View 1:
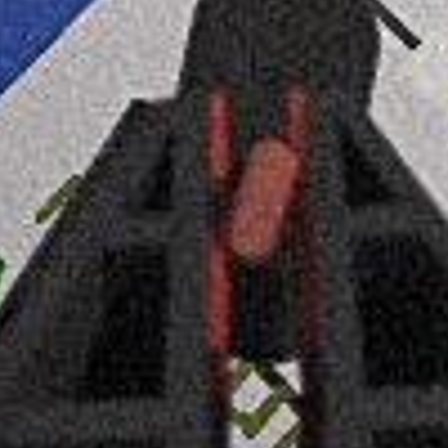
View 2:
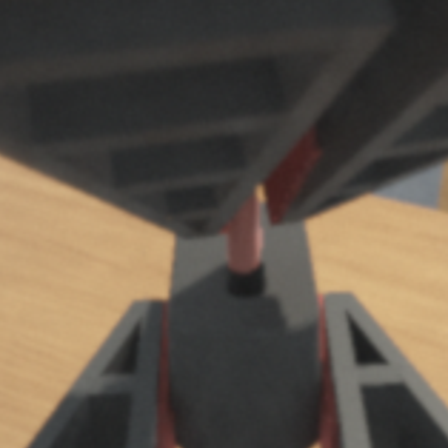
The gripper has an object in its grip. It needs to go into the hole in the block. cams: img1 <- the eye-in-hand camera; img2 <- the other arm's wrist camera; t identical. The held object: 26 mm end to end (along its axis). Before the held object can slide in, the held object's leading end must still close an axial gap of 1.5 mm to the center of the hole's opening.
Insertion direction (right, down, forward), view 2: [0.03, 0.96, 0.28]
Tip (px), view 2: [244, 257]
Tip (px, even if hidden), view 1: [259, 193]
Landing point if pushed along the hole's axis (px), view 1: [258, 193]
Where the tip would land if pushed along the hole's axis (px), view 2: [245, 269]
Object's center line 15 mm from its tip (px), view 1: [259, 198]
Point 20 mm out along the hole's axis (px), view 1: [259, 226]
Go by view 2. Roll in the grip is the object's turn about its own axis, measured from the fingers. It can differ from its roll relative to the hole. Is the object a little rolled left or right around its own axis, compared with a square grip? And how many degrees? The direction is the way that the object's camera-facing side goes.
Left, 20 deg
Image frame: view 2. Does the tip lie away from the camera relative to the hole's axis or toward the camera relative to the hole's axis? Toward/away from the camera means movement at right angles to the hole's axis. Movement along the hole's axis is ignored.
Away
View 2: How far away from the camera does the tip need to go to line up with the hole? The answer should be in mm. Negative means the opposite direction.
-1.8
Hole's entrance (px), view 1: [255, 215]
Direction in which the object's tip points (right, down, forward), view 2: [0.04, 0.96, 0.29]
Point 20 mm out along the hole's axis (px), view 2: [241, 111]
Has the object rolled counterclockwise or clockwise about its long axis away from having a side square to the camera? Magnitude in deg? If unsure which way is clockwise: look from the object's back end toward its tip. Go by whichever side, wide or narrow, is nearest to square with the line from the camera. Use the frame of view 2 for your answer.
Clockwise, 7 deg
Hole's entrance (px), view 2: [246, 277]
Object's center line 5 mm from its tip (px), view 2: [242, 218]
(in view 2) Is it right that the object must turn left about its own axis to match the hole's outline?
No
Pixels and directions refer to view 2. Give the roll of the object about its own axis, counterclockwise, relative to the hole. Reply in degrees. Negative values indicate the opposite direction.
-7
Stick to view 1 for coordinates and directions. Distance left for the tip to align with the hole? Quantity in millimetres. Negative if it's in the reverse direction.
0.3
